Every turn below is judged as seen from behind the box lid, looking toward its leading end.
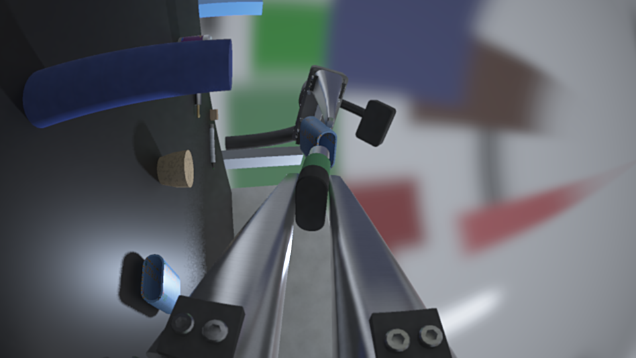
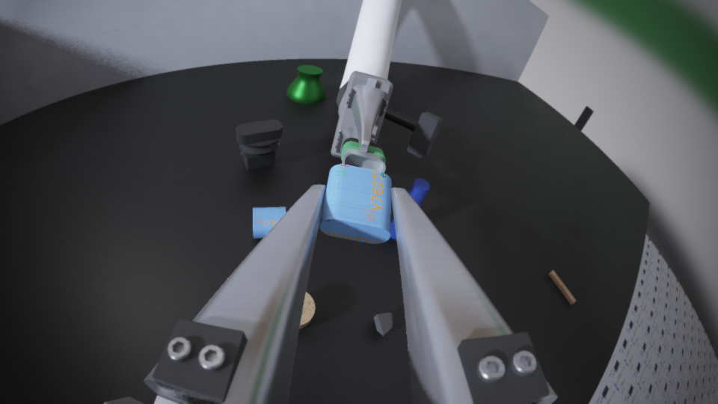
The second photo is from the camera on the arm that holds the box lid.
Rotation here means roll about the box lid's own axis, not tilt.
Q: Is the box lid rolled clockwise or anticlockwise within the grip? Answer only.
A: Clockwise
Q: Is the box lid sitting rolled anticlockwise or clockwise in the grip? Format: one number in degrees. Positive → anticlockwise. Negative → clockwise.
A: -13
